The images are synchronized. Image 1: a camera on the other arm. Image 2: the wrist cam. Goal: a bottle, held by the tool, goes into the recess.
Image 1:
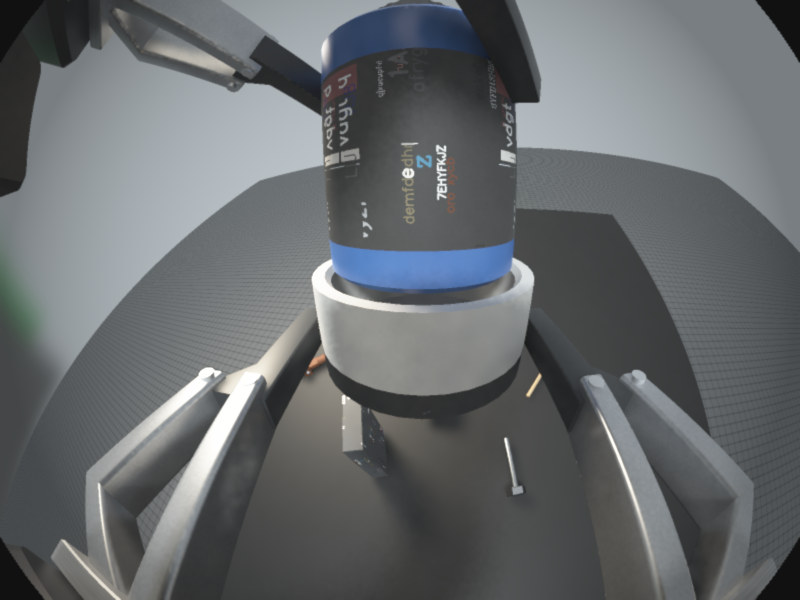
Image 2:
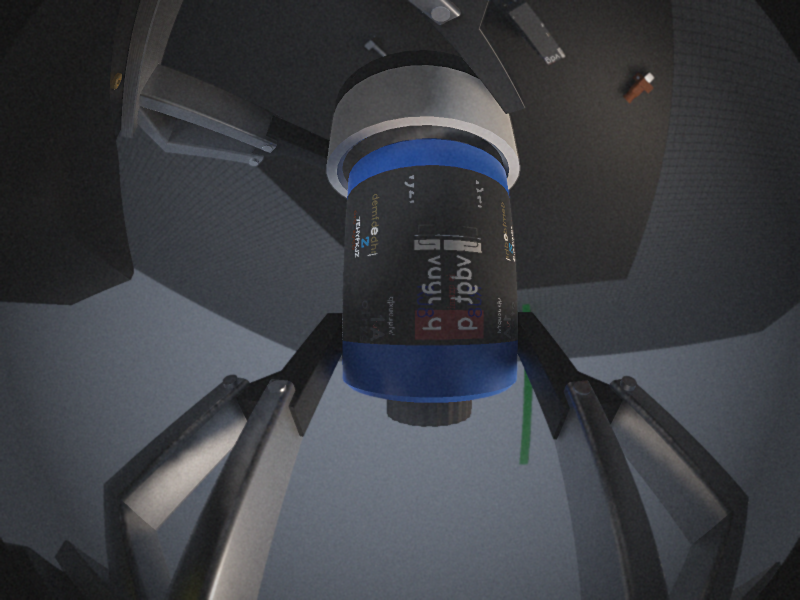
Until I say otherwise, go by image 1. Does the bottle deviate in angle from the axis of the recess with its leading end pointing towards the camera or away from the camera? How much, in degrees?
0°

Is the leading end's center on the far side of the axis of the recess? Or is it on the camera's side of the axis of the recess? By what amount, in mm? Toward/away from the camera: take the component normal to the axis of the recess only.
far side, 3 mm

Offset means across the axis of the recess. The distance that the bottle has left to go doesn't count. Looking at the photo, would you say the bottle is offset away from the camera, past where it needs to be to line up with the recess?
Yes
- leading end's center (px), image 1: [422, 262]
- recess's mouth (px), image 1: [422, 265]
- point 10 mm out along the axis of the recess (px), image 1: [422, 237]
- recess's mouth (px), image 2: [423, 178]
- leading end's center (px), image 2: [427, 180]
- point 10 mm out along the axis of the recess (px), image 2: [423, 200]
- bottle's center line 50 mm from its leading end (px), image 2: [430, 305]
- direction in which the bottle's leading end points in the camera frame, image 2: [0.00, -1.00, 0.09]
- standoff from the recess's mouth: 0 mm
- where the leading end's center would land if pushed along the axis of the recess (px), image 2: [427, 180]
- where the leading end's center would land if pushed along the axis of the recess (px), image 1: [422, 263]
